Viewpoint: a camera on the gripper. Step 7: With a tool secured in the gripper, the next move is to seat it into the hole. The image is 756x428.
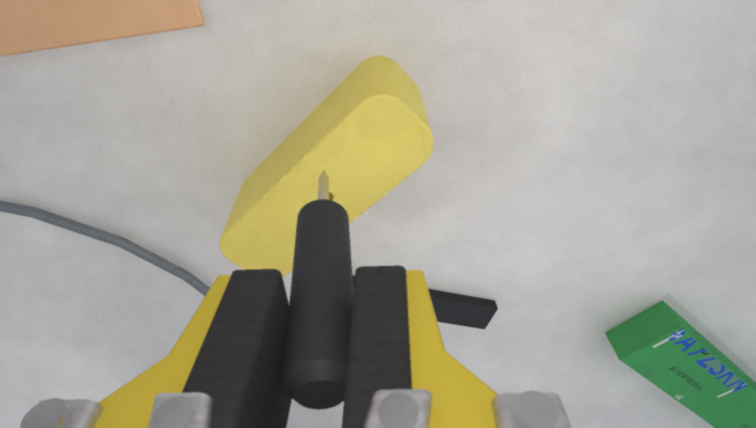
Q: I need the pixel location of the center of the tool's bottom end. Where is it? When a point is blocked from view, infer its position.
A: (323, 170)

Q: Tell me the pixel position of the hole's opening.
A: (327, 196)

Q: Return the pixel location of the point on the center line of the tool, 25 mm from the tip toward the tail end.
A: (323, 227)

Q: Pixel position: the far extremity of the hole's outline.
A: (326, 202)

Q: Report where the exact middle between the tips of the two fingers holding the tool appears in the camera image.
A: (326, 313)

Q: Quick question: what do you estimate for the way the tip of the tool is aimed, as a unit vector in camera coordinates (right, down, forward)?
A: [-0.09, -0.60, 0.80]

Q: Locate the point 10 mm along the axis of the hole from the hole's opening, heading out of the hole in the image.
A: (324, 218)

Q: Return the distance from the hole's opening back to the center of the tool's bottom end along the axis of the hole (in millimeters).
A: 2.1

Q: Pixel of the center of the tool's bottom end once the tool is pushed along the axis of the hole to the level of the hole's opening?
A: (324, 166)

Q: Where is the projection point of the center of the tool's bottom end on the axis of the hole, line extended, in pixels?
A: (326, 201)

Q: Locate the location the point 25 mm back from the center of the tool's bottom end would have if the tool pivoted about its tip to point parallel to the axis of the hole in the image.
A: (316, 228)

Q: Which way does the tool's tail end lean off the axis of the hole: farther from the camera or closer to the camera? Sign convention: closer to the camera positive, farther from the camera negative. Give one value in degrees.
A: 1.0

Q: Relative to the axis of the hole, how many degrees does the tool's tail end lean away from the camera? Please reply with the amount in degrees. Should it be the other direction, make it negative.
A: -1.0

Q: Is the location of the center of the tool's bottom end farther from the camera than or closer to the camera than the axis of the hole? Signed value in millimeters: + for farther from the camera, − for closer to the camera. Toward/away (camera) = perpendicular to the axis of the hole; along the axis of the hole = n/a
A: -9.8

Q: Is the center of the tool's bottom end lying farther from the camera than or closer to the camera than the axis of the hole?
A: Closer

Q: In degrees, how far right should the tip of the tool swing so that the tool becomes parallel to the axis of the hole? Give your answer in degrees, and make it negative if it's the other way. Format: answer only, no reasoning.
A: 3.5

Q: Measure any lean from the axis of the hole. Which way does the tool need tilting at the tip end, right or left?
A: Right
